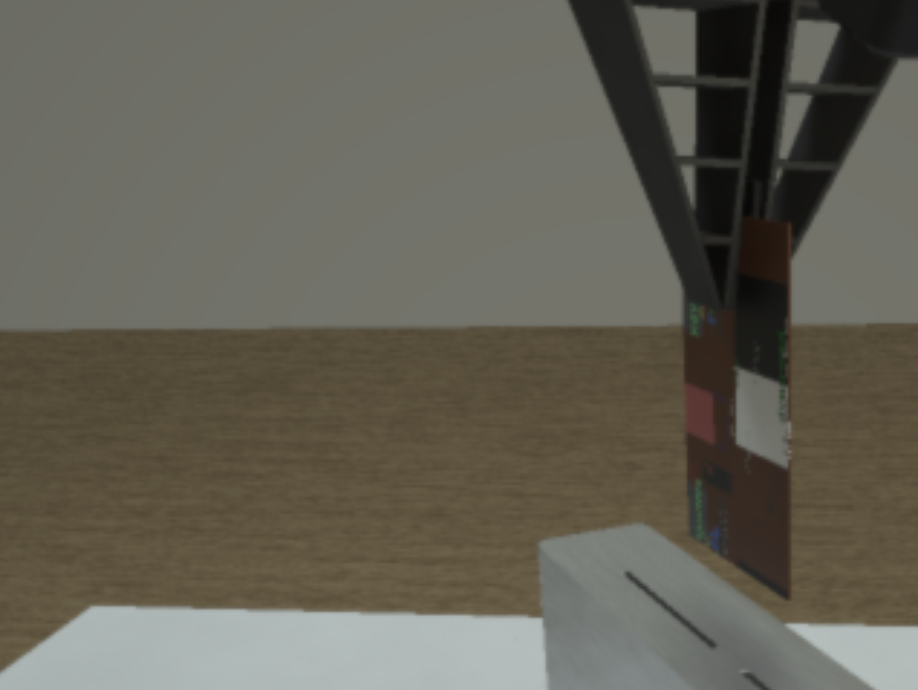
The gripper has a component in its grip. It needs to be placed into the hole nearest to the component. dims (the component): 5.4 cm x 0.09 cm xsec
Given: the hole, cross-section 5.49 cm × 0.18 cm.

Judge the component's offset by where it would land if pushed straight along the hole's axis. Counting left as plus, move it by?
17.6 mm

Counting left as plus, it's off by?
-17.6 mm

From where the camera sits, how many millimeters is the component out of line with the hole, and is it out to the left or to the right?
17.6 mm, to the right

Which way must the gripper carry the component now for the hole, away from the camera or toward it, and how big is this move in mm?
Toward the camera, 5.0 mm.

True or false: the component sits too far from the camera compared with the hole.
True
